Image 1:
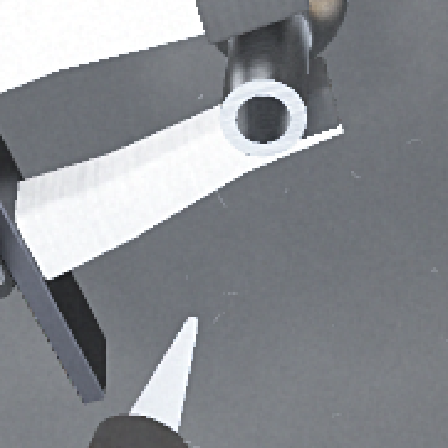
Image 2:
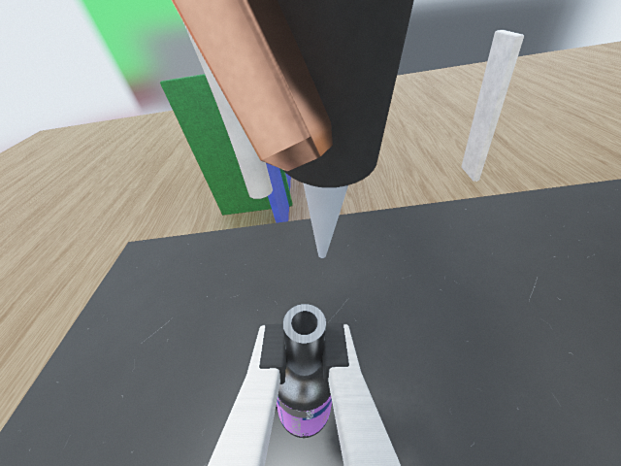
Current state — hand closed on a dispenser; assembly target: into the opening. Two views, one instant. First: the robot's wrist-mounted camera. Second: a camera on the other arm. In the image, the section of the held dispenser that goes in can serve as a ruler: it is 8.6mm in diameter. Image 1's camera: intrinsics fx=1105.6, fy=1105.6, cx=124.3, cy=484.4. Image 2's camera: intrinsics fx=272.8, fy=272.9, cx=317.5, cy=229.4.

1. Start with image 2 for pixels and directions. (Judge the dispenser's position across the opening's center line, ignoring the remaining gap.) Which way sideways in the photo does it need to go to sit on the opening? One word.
left
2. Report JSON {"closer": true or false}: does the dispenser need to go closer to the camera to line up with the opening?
{"closer": false}
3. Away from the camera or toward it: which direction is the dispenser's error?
Toward the camera.
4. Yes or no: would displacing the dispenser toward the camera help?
No
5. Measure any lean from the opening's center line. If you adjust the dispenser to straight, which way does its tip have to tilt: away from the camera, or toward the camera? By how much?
Toward the camera, 10 degrees
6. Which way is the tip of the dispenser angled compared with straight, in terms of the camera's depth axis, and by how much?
Away from the camera, 10°
